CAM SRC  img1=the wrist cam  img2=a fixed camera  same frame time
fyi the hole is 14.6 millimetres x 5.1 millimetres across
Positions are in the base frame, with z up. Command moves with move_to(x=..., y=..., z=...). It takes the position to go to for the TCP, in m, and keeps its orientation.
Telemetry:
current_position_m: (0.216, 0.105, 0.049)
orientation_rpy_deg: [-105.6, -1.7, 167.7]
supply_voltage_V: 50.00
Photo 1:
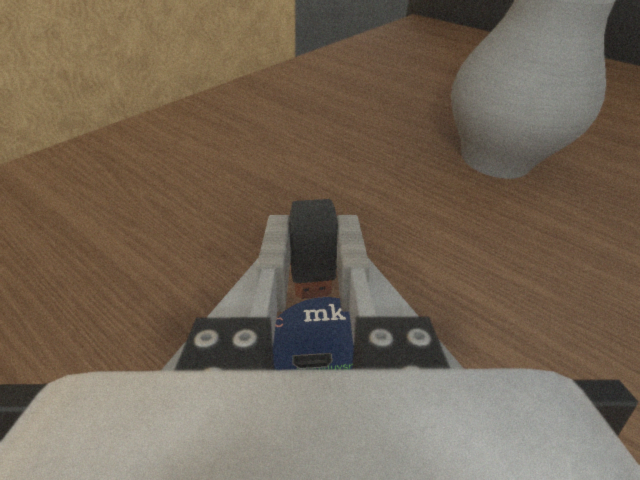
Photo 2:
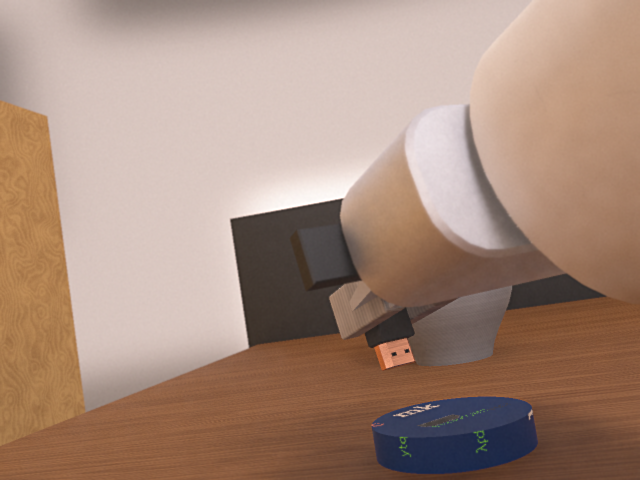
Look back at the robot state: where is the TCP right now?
(0.216, 0.105, 0.049)
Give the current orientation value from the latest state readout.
[-105.6, -1.7, 167.7]
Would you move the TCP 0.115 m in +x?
move_to(x=0.331, y=0.105, z=0.049)
